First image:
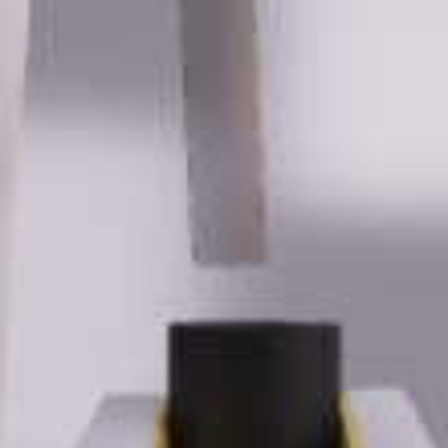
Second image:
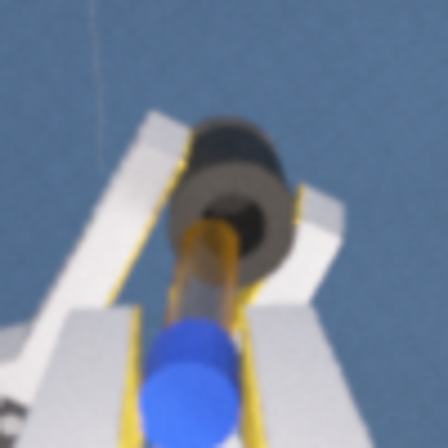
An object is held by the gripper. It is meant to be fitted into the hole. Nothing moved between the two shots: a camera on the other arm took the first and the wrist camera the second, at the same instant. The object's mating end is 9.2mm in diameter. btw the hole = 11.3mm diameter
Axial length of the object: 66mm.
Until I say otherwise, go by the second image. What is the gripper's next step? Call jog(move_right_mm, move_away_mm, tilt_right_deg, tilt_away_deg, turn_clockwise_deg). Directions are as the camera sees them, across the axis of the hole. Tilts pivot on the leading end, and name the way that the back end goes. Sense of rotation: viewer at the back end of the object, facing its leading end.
jog(4.1, -0.7, 3, 1, 0)
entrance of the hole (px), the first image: (254, 322)
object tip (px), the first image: (229, 265)
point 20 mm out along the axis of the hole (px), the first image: (255, 161)
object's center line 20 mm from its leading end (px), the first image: (222, 101)
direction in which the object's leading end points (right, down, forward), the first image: [0.04, 1.00, 0.03]
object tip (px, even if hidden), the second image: (209, 245)
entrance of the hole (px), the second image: (233, 226)
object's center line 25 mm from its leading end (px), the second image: (203, 294)
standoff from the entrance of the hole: 7 mm
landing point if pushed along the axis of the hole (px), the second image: (208, 233)
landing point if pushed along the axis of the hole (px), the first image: (229, 322)
